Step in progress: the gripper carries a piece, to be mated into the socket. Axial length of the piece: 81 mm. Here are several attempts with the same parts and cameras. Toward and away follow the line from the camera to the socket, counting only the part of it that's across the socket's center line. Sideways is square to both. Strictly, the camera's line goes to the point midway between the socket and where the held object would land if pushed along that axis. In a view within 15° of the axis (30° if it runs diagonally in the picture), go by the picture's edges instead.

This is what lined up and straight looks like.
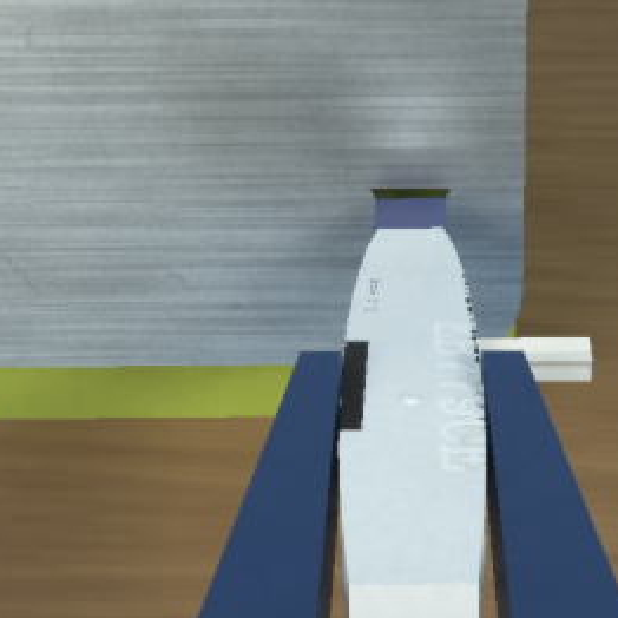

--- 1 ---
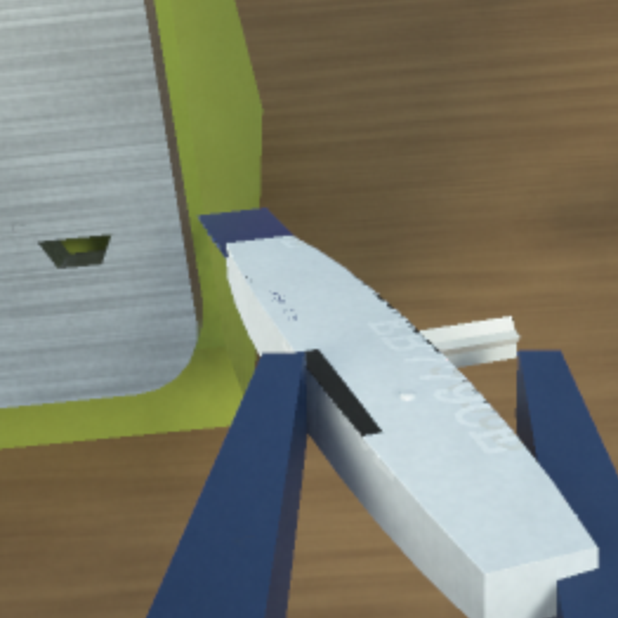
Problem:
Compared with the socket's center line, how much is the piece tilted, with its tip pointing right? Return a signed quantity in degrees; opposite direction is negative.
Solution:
-16
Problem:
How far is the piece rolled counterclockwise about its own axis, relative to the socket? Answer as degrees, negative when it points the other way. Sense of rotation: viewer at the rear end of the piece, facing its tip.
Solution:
-6
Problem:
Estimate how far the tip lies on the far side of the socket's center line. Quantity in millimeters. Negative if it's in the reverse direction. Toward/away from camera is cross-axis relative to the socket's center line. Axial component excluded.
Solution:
-19.2
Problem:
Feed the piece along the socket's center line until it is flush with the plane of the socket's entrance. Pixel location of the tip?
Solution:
(246, 189)

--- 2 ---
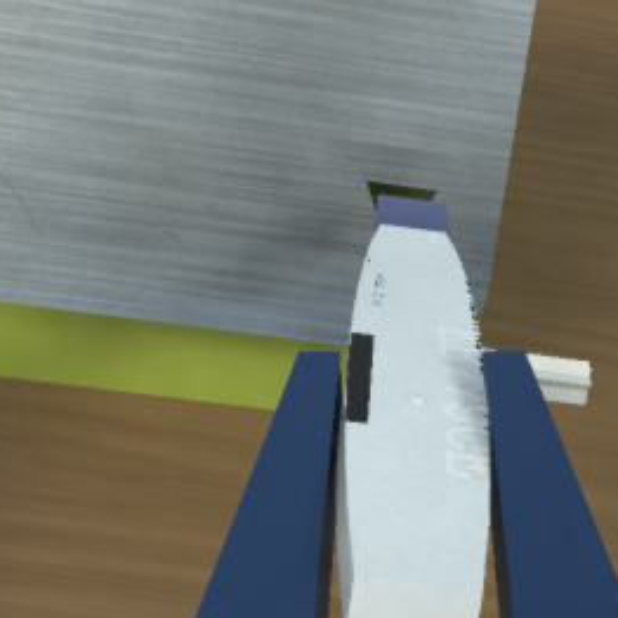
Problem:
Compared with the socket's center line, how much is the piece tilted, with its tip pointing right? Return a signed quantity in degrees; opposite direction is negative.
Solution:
4
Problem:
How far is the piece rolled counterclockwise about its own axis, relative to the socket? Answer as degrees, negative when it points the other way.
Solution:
1
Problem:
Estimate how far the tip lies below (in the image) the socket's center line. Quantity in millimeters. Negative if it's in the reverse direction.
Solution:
-1.9
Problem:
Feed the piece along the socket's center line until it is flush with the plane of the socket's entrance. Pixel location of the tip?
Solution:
(401, 186)

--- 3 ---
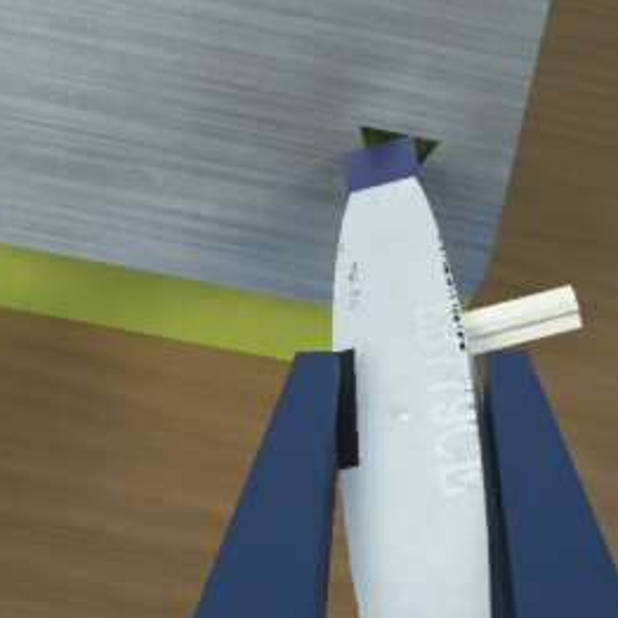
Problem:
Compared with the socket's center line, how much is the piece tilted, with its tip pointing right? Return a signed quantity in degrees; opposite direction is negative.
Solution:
-3
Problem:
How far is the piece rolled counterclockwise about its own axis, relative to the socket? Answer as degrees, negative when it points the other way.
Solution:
26
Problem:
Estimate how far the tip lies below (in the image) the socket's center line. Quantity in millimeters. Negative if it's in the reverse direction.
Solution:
0.5
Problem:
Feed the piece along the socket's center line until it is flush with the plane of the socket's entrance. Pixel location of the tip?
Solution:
(382, 153)

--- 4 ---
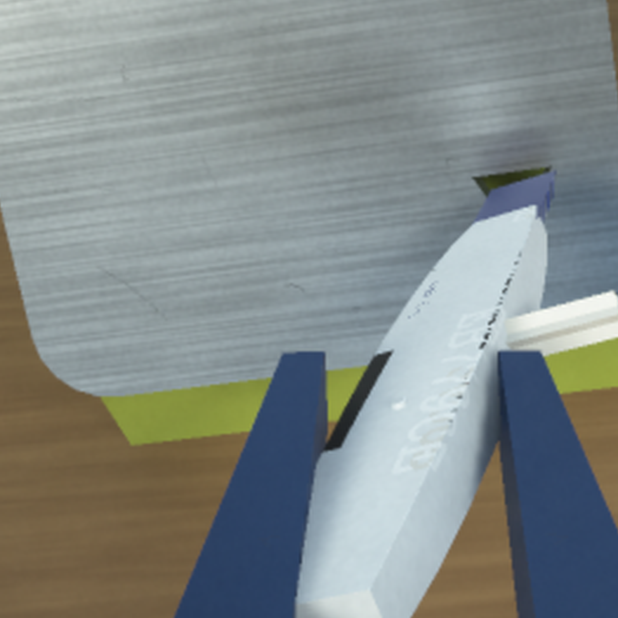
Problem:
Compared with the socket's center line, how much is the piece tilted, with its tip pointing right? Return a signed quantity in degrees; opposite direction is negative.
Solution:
11
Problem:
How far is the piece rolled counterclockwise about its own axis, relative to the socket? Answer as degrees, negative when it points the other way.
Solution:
12
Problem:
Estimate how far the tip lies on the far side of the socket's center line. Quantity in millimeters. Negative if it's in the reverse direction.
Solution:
-0.7
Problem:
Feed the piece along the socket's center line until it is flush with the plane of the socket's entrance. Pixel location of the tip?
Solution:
(526, 180)

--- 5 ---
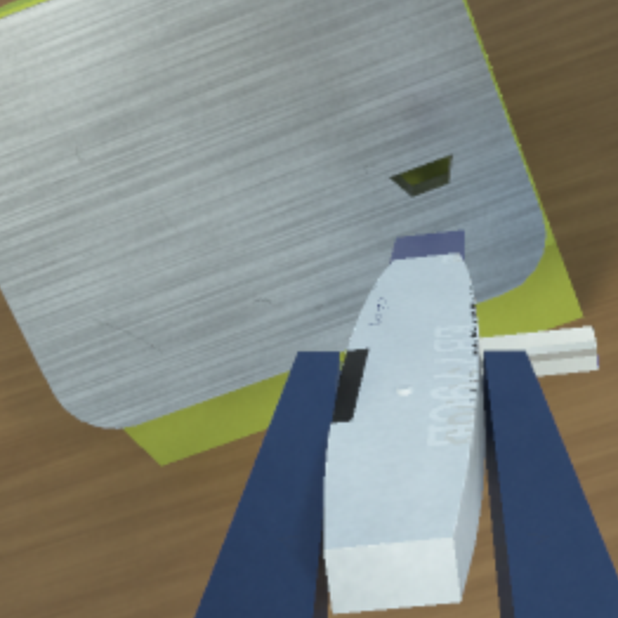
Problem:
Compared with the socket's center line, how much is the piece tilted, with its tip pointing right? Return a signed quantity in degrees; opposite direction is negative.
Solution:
3
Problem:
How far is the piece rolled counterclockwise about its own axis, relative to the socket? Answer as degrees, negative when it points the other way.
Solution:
-14
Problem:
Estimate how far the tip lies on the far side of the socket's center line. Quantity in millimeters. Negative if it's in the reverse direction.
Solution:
-0.2
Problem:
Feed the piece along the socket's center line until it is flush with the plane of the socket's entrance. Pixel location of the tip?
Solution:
(426, 176)

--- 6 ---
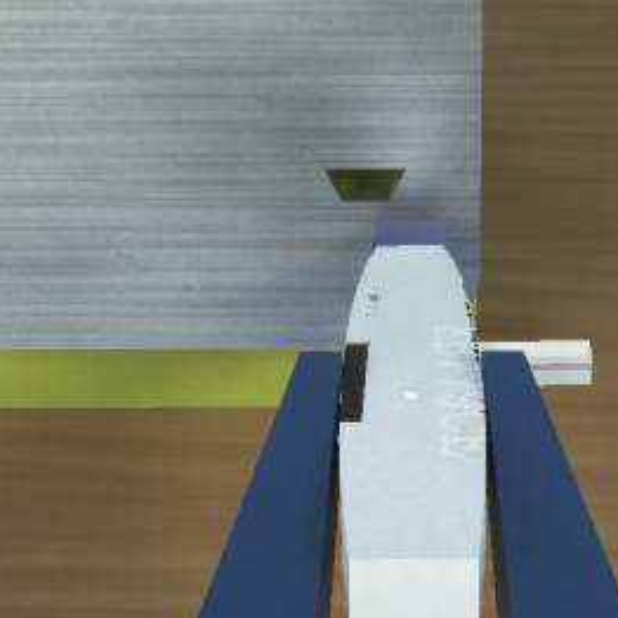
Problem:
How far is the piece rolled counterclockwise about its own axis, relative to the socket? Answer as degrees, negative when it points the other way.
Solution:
0
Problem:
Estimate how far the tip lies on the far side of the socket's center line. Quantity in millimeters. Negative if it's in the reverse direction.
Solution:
5.4
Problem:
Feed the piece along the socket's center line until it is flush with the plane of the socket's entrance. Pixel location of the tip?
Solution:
(410, 230)

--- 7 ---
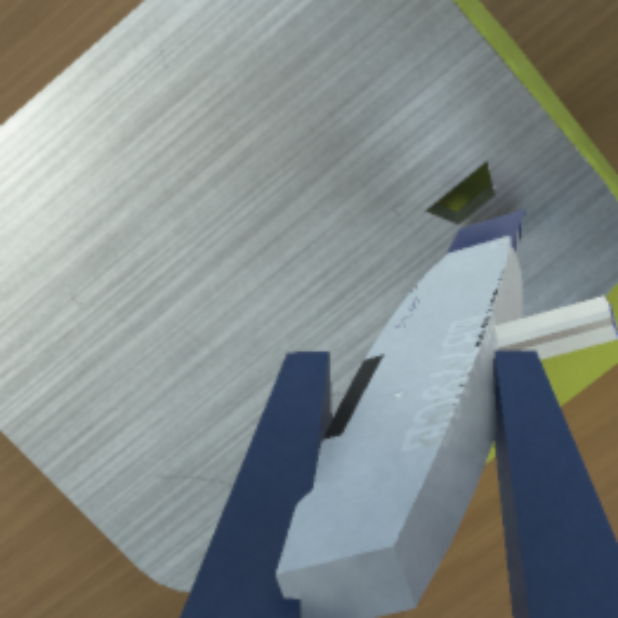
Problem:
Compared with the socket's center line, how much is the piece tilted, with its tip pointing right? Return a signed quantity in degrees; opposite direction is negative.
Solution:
9
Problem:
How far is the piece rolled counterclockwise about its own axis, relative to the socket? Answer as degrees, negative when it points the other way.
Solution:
-21
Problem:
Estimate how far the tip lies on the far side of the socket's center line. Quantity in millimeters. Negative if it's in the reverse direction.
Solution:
4.1
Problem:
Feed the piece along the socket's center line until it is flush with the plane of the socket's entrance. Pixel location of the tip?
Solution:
(495, 224)
